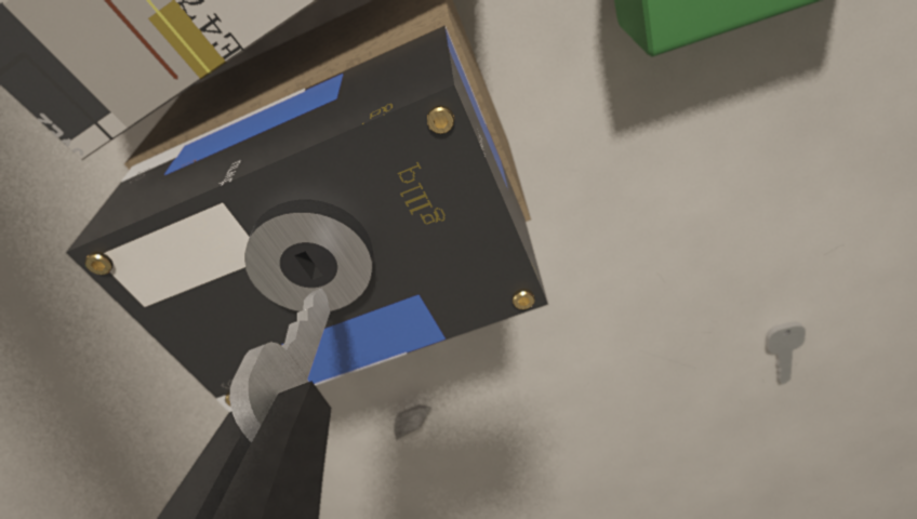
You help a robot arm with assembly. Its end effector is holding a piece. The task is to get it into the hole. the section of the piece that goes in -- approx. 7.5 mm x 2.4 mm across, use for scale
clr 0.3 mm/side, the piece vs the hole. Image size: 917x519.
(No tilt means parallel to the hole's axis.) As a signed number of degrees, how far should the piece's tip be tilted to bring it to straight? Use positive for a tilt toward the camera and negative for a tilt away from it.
+7°
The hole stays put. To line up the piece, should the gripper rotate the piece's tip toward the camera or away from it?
Rotate the tip 7° toward the camera.
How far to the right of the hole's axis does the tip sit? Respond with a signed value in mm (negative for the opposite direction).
3.7
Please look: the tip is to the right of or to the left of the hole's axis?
Right
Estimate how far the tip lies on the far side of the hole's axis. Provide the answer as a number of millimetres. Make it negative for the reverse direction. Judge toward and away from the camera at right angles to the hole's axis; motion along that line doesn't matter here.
1.7
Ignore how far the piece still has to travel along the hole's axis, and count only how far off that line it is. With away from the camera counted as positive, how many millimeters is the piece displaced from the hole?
1.7 mm
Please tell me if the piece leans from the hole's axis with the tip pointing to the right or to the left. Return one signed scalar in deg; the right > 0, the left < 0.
6
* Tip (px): [319, 293]
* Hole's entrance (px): [308, 265]
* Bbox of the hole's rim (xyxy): [294, 250, 323, 280]
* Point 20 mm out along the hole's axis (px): [295, 323]
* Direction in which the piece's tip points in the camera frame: [0.00, -0.48, 0.88]
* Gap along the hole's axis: 7.3 mm
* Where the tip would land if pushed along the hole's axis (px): [323, 274]
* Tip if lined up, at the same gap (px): [304, 285]
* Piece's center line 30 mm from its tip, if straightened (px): [300, 394]
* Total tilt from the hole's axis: 9°
